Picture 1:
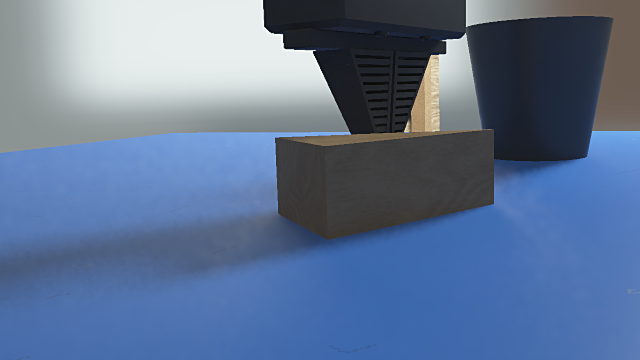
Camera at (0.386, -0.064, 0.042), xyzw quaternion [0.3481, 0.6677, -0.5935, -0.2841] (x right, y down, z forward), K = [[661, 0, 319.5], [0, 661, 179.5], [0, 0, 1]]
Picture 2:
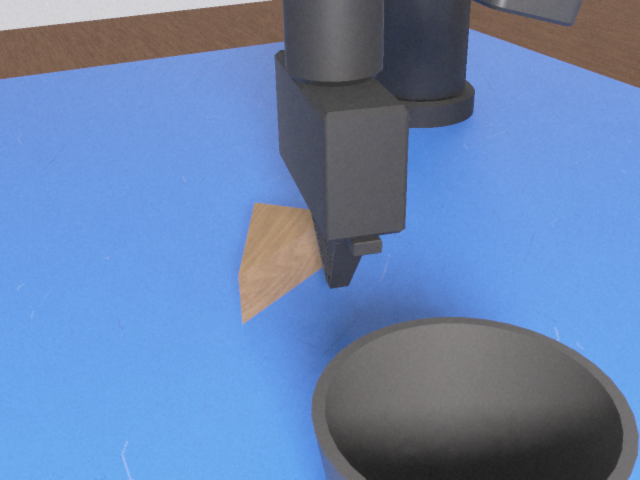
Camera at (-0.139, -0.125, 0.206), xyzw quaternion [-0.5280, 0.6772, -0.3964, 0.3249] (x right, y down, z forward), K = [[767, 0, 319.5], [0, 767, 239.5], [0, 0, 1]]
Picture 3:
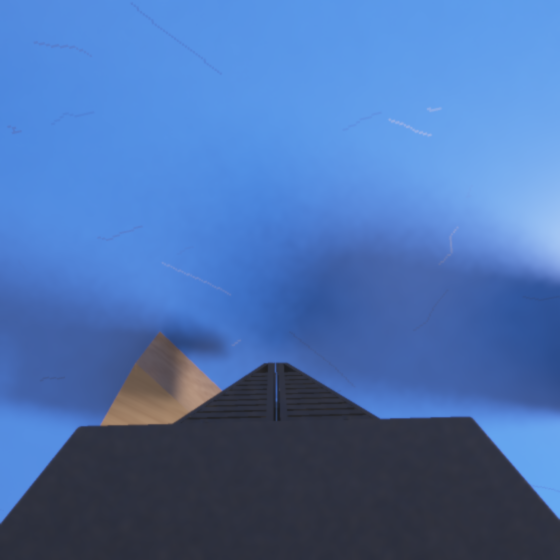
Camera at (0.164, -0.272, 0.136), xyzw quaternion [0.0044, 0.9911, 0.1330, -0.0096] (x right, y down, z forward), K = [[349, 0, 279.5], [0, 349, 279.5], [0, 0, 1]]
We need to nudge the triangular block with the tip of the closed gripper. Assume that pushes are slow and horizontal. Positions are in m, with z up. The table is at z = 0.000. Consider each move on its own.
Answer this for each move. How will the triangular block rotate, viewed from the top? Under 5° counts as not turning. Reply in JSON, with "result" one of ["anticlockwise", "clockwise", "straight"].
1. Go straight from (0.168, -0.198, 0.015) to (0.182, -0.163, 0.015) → {"result": "clockwise"}
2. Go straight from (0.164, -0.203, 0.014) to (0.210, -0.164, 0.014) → {"result": "clockwise"}
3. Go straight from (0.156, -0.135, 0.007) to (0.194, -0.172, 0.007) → {"result": "anticlockwise"}
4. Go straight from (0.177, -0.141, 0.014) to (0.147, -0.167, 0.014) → {"result": "anticlockwise"}
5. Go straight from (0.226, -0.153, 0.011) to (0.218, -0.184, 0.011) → {"result": "clockwise"}
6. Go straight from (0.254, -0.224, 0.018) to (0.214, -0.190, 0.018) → {"result": "straight"}
